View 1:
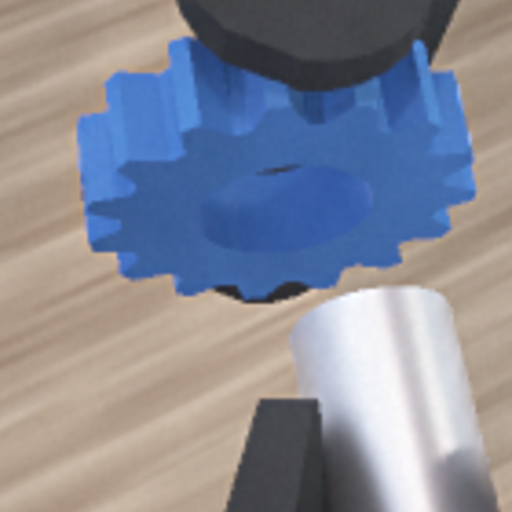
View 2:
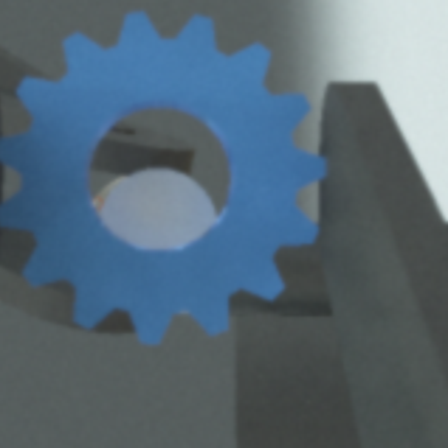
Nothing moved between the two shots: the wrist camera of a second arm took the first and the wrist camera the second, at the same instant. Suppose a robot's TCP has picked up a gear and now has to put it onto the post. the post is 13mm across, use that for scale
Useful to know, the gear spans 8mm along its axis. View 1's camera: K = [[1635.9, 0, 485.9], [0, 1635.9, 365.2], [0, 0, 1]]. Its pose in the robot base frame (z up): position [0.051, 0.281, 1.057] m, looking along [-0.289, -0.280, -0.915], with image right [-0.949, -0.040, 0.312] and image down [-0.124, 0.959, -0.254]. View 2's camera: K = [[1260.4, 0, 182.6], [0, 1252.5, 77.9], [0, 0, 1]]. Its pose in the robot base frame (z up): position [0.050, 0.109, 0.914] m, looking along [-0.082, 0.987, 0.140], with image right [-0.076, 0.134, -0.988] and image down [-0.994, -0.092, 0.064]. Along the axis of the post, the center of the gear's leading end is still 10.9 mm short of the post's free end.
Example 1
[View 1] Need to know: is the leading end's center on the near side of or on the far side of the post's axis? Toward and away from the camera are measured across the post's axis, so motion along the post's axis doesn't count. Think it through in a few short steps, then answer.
Leading end at x=285, y=211, post at x=370, y=325
Gap along the axis ≈ 10.9 mm
Pushed straight on, it lands at x=310, y=331
Its miss has a component of 7.1 px to the near side
Scale that way ≈ 5.39 px/mm
Offset = 7.1 / 5.39 = 1.3 mm
Answer: Near side
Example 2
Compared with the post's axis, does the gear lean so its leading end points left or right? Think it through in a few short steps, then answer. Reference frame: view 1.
Leading end at x=285, y=211
10 mm back along its center line: x=267, y=105
If it were straight, that would be at x=264, y=107
The difference has a component of 3.7 px right
At about 12.14 px/mm, that's 3.7 / 12.14 = 0.3 mm
Its rear end leans asin(0.3 / 10) = 2° that way, so its leading end points left
Answer: Left
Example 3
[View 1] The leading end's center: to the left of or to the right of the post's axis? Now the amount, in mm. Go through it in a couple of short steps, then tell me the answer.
Leading end at x=285, y=211, post at x=370, y=325
Gap along the axis ≈ 10.9 mm
Pushed straight on, it lands at x=310, y=331
Its miss has a component of 60.2 px left
Scale that way ≈ 12.79 px/mm
Offset = 60.2 / 12.79 = 4.7 mm
Answer: 4.7 mm left
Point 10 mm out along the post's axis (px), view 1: x=346, y=216
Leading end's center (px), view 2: x=159, y=177
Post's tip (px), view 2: x=157, y=228
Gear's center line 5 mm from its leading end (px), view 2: x=159, y=176
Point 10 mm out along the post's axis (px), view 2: x=160, y=226
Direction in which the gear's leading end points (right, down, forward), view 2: [-0.02, 0.11, 0.99]
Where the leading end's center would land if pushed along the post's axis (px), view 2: x=156, y=183
